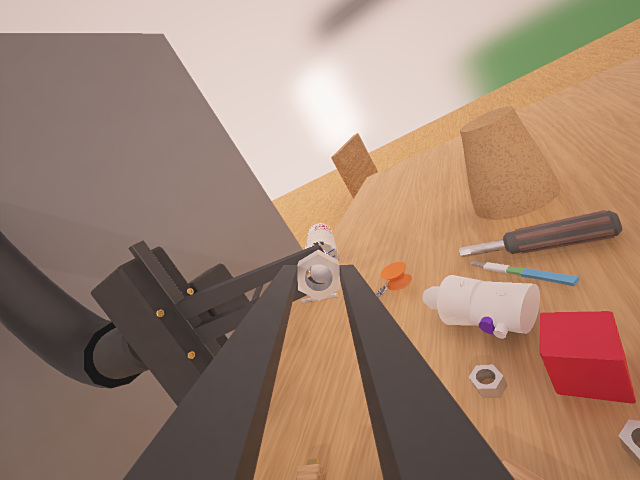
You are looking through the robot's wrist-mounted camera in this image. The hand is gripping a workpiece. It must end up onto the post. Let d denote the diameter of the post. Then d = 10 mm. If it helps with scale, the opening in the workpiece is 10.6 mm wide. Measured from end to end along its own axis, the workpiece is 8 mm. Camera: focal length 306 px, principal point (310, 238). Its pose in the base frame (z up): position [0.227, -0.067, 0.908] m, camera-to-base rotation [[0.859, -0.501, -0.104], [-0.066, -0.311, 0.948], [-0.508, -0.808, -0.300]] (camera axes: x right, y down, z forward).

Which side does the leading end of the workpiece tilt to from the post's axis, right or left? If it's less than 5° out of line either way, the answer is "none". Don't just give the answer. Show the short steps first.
Leading end at (318, 271)
10 mm back along its center line: (318, 279)
If it were straight, that would be at (318, 279)
The difference has a component of 0.3 px left
At about 2.66 px/mm, that's 0.3 / 2.66 = 0.1 mm
Its tail end leans asin(0.1 / 10) = 1° that way, so its leading end points right
Answer: none
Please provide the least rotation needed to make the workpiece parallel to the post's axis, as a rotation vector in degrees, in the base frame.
[0, 0, 1]
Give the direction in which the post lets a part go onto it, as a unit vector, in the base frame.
[0.01, 0.99, -0.17]
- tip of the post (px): (321, 272)
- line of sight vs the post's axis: 16°
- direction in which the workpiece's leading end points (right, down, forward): [0.04, -0.17, 0.98]
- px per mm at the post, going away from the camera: 2.3
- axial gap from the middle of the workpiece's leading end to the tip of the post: 3.6 mm
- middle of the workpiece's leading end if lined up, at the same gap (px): (321, 274)
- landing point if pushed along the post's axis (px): (318, 269)
